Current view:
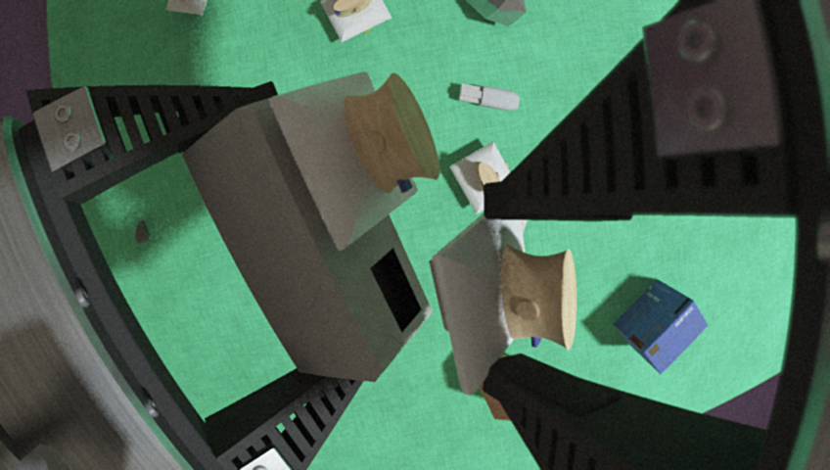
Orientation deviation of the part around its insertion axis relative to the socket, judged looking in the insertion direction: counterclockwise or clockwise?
clockwise
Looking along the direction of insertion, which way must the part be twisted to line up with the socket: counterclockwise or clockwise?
counterclockwise
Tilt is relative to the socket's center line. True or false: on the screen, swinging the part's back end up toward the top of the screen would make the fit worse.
False
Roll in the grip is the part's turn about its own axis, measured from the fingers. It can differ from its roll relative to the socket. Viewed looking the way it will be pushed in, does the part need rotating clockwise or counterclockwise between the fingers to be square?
clockwise
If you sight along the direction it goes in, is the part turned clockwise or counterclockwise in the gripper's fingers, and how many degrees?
Counterclockwise, 22.0 degrees
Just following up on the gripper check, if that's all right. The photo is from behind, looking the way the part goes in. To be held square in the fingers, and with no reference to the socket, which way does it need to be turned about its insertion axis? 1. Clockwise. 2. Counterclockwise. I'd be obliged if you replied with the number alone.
1
